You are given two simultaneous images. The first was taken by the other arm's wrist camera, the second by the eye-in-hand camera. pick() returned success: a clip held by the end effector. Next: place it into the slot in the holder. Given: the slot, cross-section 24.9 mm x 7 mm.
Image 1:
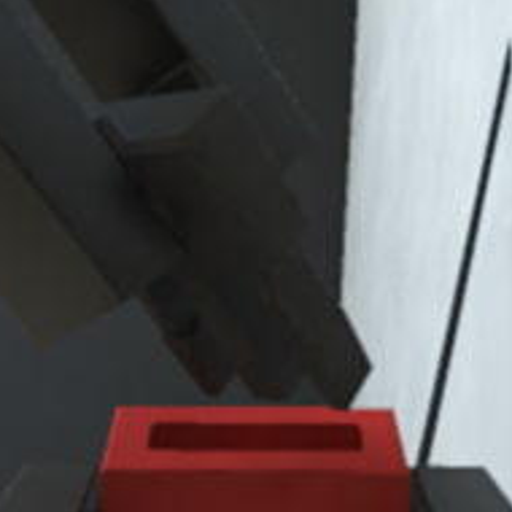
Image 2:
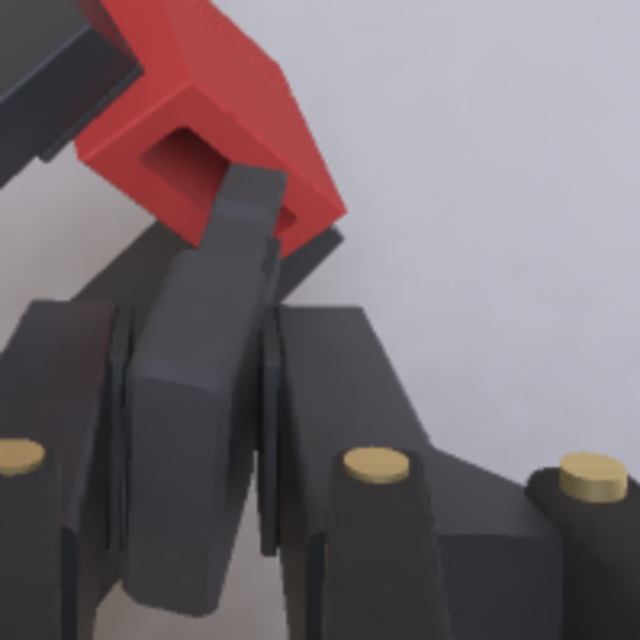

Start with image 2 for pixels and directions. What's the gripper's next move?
Tilt the clip's rear end 23° right and 22° away from the camera, pivoting on its tip. Roll it 38° counterclockwise, as seen from its rear end. Move the clip 1.1 mm left and 3.3 mm toward the camera. Then slide it straight in.

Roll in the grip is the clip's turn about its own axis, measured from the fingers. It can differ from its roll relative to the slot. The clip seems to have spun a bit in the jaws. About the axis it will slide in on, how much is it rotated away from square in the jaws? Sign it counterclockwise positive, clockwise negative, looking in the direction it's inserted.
-2°

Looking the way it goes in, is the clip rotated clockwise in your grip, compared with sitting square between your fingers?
Yes
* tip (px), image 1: (286, 381)
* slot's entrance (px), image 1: (255, 436)
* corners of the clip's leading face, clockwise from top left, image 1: (232, 354), (374, 366), (347, 411), (203, 395)
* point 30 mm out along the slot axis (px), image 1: (255, 185)
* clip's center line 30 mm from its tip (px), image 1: (155, 182)
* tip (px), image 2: (253, 248)
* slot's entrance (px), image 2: (220, 190)
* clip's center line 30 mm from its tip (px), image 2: (192, 435)
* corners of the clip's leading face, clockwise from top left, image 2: (229, 161), (287, 171), (276, 332), (220, 322)
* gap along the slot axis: 6.9 mm
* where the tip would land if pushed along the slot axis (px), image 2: (236, 203)
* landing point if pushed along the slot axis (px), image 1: (285, 437)
